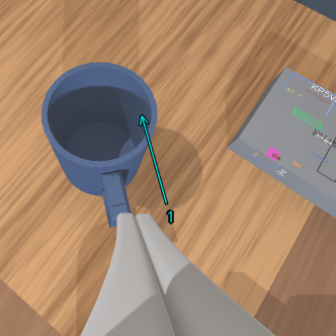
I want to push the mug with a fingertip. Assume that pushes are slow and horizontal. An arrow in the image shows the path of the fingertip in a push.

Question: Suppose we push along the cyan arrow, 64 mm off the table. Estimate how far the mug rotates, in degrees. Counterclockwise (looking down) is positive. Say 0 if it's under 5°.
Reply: 29
